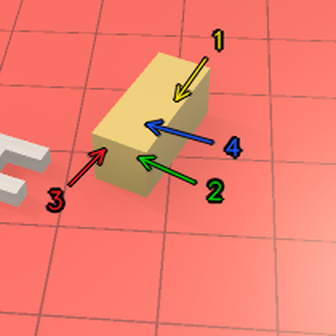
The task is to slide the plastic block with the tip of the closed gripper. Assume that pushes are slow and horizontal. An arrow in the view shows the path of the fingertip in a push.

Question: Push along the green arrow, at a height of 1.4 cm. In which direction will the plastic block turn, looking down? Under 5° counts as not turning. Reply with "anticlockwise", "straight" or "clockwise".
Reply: clockwise

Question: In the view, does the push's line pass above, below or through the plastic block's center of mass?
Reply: Below it

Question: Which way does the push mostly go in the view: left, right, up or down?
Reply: left

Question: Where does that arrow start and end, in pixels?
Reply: From [194, 182] to [140, 157]
